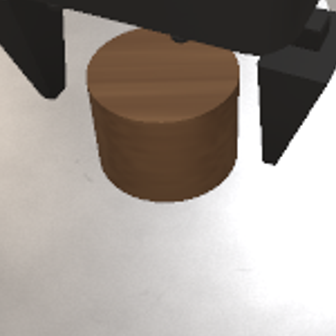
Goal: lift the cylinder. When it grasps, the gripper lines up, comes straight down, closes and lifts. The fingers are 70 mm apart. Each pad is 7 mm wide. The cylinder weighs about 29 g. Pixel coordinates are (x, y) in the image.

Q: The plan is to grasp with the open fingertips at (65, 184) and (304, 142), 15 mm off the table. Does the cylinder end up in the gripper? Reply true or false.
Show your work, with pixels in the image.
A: Way in: clear.
The fingers overlap it by 18 mm from their tips.
They meet a corner or a slope.
That's too steep for friction to hold.
Answer: false
